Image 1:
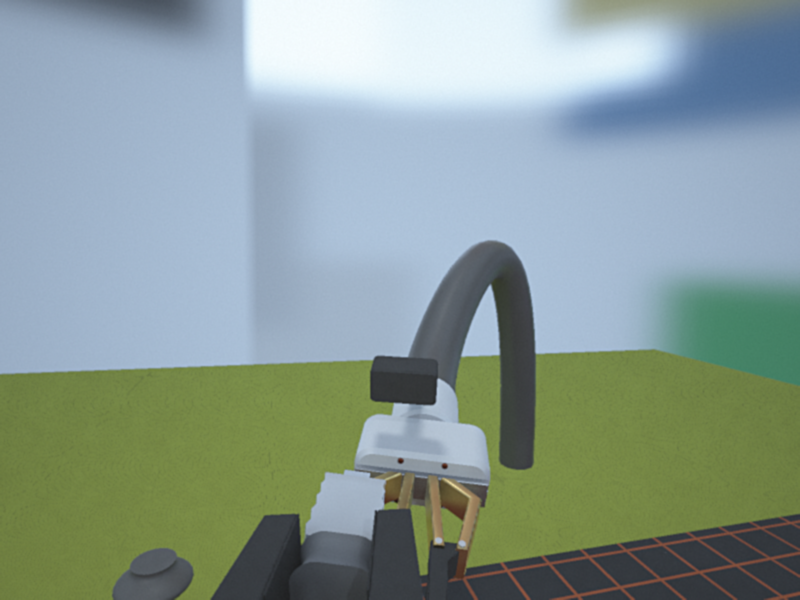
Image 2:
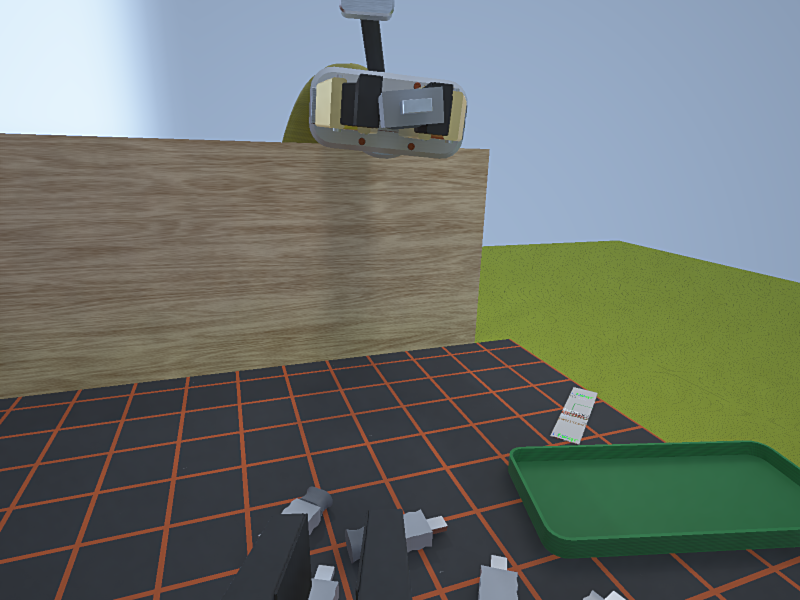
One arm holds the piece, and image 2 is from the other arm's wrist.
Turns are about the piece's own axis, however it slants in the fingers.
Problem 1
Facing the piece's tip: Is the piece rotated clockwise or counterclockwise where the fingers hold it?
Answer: counterclockwise
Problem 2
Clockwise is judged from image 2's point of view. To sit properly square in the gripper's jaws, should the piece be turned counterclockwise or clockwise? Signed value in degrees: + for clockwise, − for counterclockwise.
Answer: +10
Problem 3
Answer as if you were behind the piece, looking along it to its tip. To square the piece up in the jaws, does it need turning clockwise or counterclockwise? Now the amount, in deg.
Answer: 10° counterclockwise
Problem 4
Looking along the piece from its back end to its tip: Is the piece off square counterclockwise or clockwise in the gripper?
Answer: clockwise
